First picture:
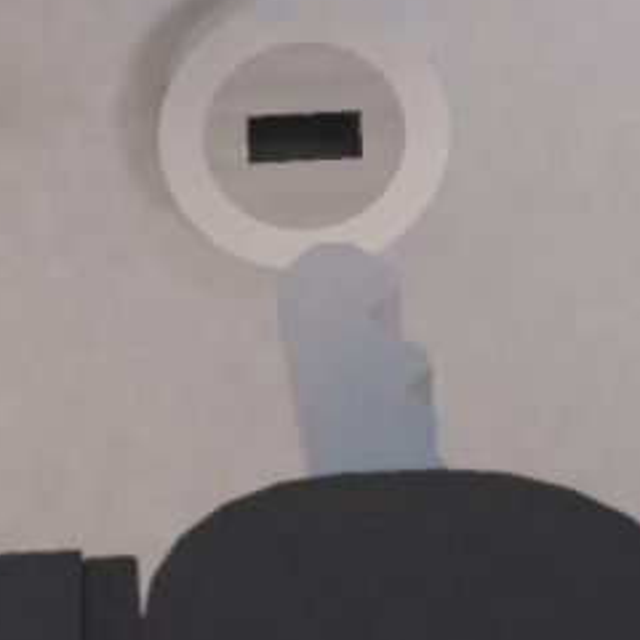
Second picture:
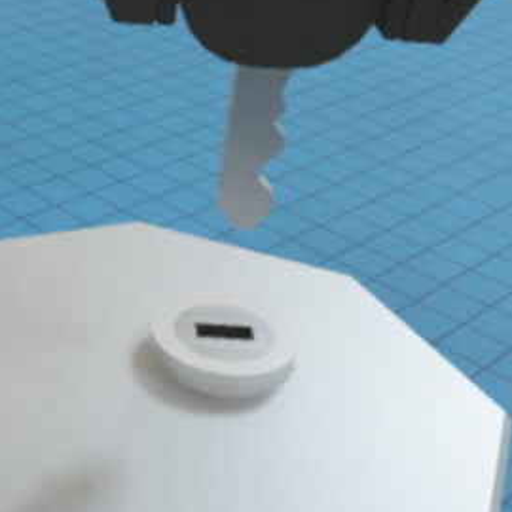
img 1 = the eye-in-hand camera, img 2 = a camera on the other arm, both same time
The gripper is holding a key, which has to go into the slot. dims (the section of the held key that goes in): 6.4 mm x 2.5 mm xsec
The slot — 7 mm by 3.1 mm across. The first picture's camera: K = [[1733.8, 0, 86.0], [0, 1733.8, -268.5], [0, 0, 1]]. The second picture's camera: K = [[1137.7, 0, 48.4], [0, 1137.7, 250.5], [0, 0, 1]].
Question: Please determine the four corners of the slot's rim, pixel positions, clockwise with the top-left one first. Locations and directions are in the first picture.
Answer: (246, 115), (361, 109), (362, 157), (248, 163)
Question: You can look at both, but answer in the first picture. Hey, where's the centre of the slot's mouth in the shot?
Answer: (304, 136)
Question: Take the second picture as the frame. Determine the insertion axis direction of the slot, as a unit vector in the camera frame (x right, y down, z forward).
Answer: [-0.06, 0.87, 0.50]
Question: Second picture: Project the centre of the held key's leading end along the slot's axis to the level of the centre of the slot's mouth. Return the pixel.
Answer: (223, 332)
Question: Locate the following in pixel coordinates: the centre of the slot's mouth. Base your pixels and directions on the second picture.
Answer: (224, 332)
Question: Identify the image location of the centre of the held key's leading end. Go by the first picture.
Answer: (332, 264)
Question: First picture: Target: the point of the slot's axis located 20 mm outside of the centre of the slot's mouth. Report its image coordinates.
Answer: (349, 315)
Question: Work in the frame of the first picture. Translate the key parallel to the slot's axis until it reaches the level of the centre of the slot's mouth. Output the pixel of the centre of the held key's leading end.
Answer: (301, 138)
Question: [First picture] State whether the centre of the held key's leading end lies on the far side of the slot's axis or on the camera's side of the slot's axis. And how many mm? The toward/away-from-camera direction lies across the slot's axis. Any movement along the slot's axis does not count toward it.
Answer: 0.1 mm to the far side
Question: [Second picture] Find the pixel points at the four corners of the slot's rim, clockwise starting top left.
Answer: (194, 323), (251, 326), (254, 341), (196, 337)
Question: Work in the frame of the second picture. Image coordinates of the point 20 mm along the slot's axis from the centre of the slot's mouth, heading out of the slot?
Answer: (248, 184)
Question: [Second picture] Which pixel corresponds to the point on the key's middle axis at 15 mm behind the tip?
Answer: (260, 102)
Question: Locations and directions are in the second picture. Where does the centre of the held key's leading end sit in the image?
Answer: (240, 224)
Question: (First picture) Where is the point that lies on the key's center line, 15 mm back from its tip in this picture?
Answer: (375, 440)
